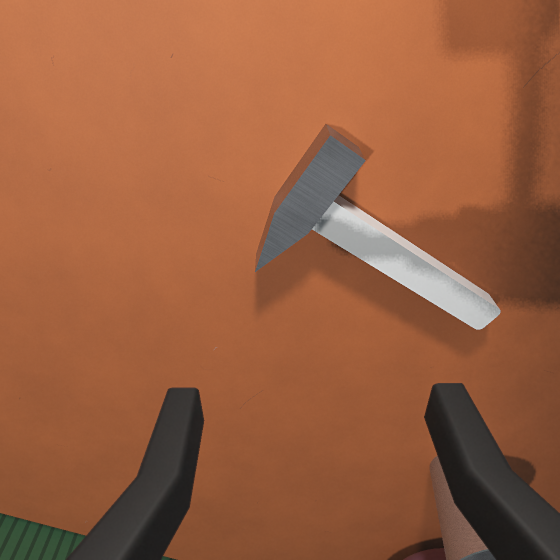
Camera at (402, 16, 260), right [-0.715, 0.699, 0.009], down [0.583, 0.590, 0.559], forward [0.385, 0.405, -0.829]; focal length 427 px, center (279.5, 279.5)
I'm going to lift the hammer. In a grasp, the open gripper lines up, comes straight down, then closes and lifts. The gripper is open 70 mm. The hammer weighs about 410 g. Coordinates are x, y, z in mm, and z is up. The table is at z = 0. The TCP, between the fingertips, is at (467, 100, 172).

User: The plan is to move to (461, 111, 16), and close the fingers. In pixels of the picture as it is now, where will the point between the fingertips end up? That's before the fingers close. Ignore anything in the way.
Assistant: (316, 206)

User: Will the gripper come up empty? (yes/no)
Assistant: no
